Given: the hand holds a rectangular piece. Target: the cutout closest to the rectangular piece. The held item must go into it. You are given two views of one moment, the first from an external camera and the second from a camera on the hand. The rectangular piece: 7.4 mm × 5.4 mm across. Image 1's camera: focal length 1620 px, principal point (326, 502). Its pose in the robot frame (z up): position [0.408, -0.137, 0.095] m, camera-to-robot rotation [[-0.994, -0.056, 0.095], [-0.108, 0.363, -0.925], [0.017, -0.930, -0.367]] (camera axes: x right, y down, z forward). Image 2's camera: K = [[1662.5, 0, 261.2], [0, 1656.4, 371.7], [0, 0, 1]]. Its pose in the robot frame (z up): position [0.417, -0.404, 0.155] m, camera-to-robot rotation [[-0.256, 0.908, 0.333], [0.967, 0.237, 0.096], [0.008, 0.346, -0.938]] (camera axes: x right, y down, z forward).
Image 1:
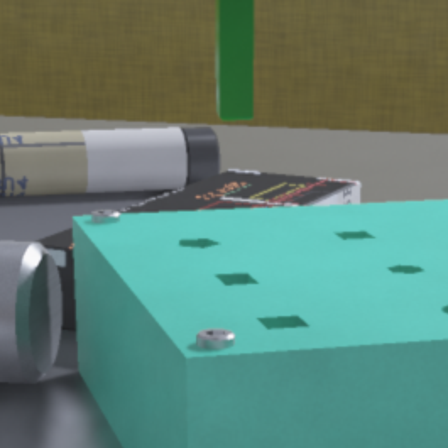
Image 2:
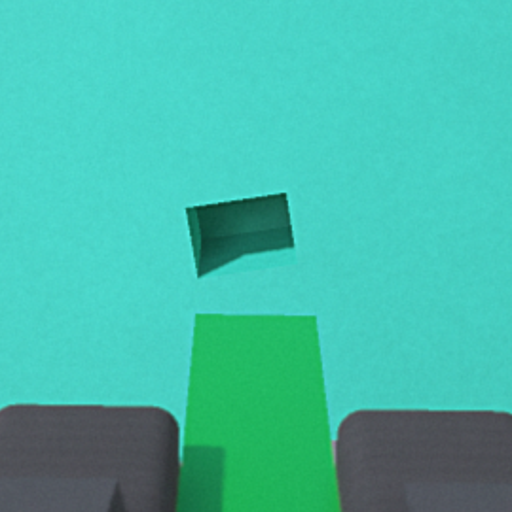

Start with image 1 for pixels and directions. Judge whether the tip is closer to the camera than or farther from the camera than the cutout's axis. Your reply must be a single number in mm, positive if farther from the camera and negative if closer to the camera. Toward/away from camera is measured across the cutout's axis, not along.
-0.9

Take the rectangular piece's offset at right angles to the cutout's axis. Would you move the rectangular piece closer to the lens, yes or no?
No

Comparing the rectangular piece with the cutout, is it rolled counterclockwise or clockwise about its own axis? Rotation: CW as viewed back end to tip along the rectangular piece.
clockwise

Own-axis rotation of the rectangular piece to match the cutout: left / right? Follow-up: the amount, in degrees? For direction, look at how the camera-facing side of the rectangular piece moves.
right, 9.9°

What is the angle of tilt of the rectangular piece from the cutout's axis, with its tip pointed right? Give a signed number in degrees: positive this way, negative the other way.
0.0

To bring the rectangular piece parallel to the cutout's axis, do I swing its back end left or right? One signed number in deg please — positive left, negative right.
0.0
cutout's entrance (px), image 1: (236, 279)
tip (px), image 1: (234, 117)
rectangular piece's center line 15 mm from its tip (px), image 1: (234, 18)
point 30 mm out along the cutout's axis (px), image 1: (235, 92)
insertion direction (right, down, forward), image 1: [-0.02, 0.93, 0.37]
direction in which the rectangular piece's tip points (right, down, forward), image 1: [-0.02, 0.93, 0.37]
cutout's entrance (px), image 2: (241, 235)
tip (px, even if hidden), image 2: (254, 352)
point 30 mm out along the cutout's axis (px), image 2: (239, 369)
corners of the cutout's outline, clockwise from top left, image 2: (185, 207), (286, 192), (297, 263), (197, 279)
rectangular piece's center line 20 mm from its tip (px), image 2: (256, 483)
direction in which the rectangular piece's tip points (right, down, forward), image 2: [-0.01, -0.35, 0.94]
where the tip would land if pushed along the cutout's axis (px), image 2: (253, 239)
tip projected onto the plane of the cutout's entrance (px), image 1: (235, 280)
